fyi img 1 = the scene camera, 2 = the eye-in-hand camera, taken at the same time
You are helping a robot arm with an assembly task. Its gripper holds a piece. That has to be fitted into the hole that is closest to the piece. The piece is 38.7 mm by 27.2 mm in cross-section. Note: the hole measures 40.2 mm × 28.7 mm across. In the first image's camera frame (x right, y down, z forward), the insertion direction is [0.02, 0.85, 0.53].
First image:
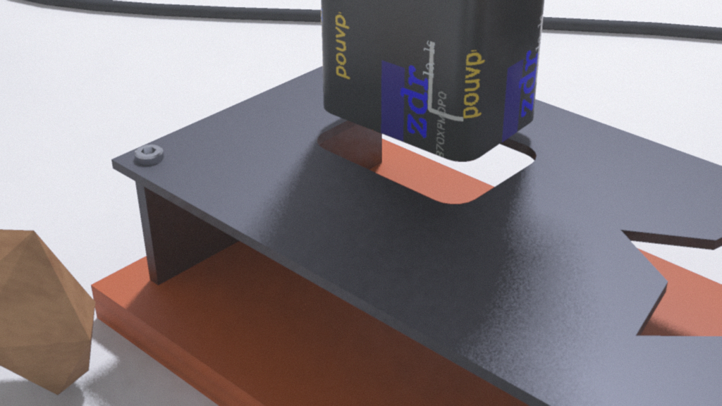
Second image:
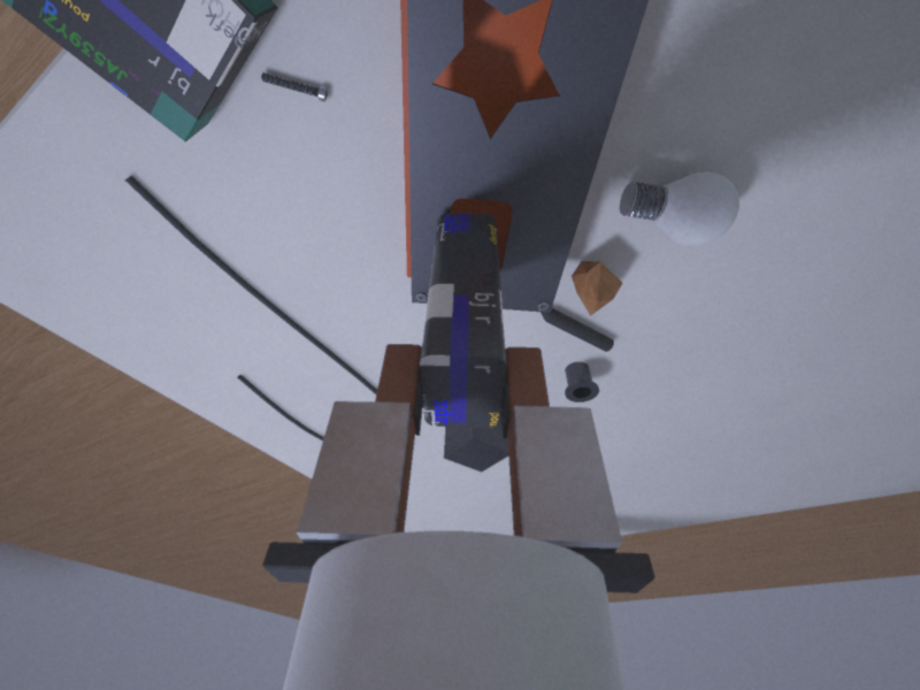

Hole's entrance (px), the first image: (425, 147)
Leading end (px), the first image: (427, 111)
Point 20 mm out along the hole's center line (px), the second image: (478, 262)
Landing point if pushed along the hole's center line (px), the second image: (466, 245)
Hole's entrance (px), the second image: (478, 238)
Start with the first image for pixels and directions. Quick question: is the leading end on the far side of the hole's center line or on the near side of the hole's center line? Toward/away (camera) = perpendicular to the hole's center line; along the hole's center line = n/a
Far side
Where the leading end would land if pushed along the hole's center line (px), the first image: (427, 131)
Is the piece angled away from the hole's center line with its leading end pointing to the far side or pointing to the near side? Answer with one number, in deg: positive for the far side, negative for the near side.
1
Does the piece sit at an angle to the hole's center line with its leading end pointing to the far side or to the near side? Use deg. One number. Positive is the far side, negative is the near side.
1
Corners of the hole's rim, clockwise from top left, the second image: (451, 197), (514, 202), (501, 274), (446, 270)
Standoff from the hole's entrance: 5 mm
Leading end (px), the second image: (466, 250)
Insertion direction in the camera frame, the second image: [0.03, -0.73, 0.68]
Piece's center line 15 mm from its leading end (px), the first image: (429, 45)
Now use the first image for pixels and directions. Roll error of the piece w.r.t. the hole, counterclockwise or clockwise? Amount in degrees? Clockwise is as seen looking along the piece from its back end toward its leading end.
4 degrees counterclockwise
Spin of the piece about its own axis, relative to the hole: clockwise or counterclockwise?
Counterclockwise
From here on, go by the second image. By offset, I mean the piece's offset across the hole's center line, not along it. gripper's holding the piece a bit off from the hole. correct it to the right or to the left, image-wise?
to the right
